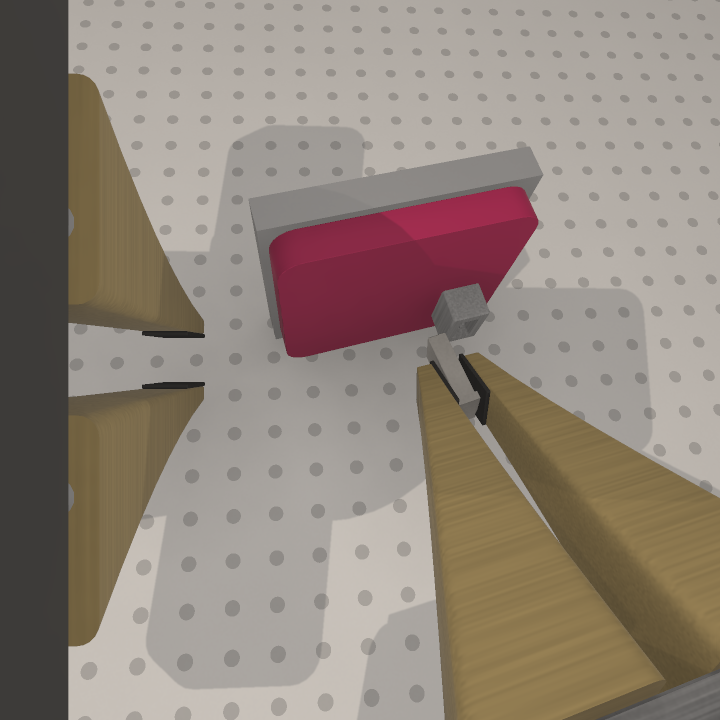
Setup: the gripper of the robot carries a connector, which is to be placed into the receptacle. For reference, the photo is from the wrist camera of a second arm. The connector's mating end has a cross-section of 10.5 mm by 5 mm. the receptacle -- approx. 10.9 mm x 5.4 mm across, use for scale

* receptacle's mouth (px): (464, 329)
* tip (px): (435, 344)
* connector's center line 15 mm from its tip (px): (458, 391)
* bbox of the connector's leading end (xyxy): [426, 331, 445, 357]
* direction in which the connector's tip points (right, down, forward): [-0.32, -0.82, 0.48]
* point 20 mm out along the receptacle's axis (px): (489, 394)
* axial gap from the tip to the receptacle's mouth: 4 mm
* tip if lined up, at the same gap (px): (470, 342)
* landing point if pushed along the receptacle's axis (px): (430, 330)

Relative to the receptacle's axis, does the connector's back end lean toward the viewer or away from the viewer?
toward

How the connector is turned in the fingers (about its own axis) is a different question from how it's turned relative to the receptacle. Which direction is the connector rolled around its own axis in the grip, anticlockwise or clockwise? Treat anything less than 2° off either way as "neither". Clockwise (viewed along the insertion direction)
anticlockwise

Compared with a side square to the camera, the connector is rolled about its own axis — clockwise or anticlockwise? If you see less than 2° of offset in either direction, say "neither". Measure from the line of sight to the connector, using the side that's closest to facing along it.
clockwise

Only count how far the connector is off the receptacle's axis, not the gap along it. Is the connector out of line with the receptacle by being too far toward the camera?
Yes

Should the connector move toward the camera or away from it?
away

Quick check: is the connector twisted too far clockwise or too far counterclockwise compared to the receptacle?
counterclockwise

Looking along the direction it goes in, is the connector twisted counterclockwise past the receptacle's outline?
Yes.

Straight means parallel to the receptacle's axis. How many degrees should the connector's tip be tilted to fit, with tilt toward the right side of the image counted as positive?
6°

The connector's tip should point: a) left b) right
b
